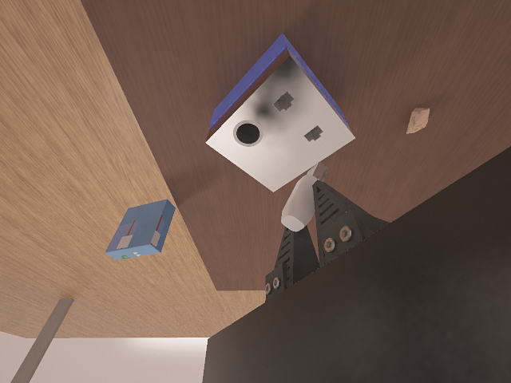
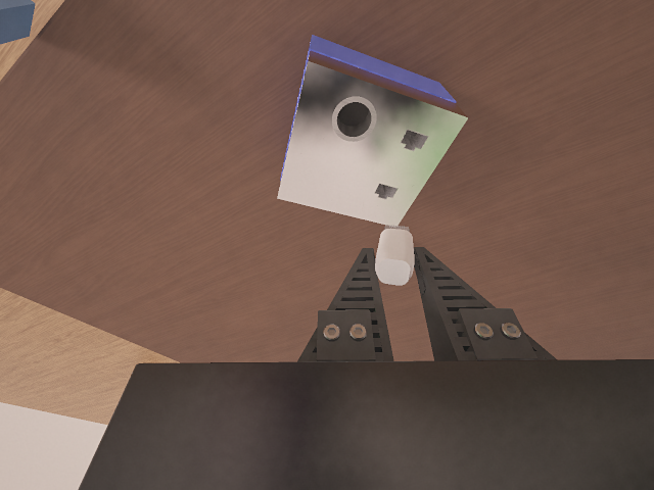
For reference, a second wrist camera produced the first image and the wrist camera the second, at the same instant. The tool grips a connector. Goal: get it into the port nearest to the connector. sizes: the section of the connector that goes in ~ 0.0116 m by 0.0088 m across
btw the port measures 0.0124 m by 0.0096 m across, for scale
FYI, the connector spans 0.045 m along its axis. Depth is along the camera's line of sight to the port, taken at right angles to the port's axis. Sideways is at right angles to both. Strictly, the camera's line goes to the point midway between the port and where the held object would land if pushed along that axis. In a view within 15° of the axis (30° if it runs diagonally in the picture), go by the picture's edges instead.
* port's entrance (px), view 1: (313, 133)
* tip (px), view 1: (317, 169)
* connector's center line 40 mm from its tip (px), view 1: (295, 216)
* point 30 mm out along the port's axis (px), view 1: (321, 158)
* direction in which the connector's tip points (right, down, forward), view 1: [0.45, -0.67, 0.59]
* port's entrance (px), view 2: (386, 190)
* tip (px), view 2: (396, 231)
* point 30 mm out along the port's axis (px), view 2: (393, 222)
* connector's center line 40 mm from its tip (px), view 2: (394, 266)
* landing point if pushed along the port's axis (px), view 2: (384, 184)
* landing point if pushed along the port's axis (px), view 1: (307, 132)
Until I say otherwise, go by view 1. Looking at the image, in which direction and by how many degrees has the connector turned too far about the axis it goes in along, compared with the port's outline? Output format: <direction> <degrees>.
counterclockwise 18.6
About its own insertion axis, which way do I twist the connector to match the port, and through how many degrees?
Clockwise, through 18.6 degrees.
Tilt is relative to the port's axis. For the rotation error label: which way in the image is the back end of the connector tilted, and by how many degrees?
Left, 25.0°
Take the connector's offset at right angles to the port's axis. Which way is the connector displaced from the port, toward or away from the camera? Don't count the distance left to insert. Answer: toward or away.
toward
